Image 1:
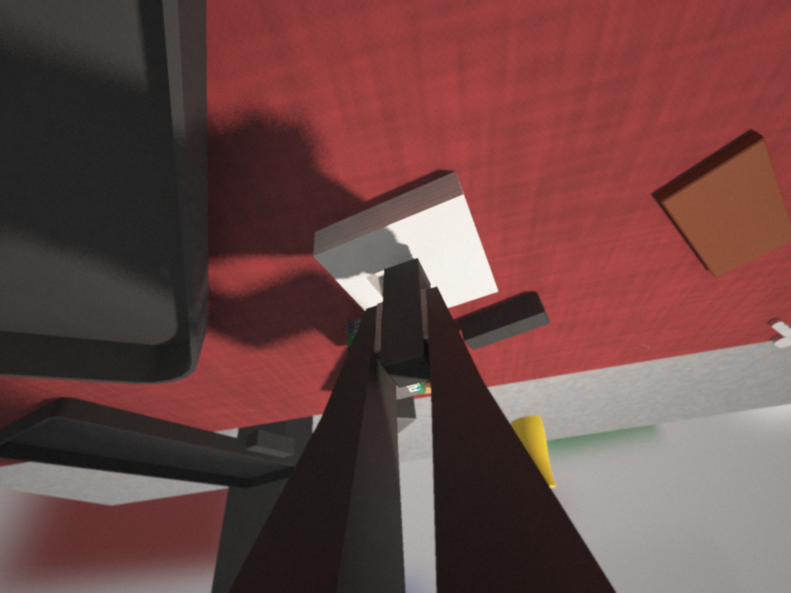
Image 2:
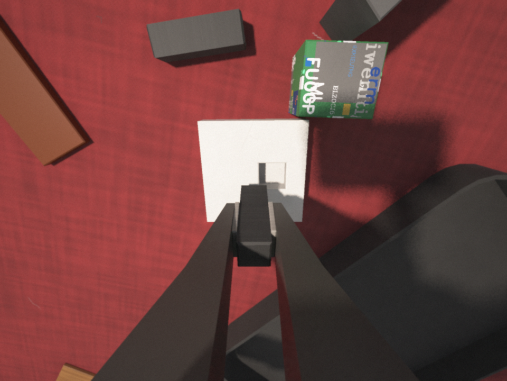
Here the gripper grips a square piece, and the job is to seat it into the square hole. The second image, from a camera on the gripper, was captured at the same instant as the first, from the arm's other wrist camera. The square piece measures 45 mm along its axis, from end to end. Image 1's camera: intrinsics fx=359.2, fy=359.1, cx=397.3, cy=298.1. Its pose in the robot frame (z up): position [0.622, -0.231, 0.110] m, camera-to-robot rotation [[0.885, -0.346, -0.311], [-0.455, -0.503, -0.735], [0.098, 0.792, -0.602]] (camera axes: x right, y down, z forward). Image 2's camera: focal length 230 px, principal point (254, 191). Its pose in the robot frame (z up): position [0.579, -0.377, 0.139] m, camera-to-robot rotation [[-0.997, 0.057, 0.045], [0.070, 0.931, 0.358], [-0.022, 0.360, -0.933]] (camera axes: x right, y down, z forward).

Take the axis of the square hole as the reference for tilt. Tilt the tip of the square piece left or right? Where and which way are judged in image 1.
Left
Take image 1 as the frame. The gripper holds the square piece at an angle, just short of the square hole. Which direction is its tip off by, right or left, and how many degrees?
Right, 5 degrees
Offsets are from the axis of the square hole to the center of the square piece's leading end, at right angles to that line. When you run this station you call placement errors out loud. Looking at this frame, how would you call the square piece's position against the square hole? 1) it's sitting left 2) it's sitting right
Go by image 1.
2
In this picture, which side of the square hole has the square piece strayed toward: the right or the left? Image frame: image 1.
It has strayed toward the right.
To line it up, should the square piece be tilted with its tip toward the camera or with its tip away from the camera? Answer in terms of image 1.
Tilt it 10° with its tip toward the camera.
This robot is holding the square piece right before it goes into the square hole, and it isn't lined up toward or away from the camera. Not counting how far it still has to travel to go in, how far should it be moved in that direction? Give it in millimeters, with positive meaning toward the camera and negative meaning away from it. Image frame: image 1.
-11 mm
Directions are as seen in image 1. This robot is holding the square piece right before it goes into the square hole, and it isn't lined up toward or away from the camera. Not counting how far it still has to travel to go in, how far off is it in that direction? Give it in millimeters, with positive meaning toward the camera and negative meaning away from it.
+11 mm
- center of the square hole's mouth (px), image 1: (390, 282)
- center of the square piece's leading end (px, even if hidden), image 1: (407, 274)
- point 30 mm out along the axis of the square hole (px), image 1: (397, 345)
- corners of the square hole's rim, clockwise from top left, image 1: (365, 278), (400, 265), (414, 286), (381, 298)
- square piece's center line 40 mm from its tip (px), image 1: (410, 360)
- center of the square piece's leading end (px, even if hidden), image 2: (253, 195)
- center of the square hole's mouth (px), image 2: (272, 176)
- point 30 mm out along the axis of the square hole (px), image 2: (275, 196)
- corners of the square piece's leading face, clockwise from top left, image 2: (242, 185), (264, 185), (264, 203), (243, 203)
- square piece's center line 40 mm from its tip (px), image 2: (254, 247)
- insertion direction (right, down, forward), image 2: [0.02, -0.36, 0.93]
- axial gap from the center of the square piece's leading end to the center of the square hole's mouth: 7 mm
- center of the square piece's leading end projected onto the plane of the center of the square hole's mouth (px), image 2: (254, 190)
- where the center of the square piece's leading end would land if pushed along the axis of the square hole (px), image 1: (405, 262)
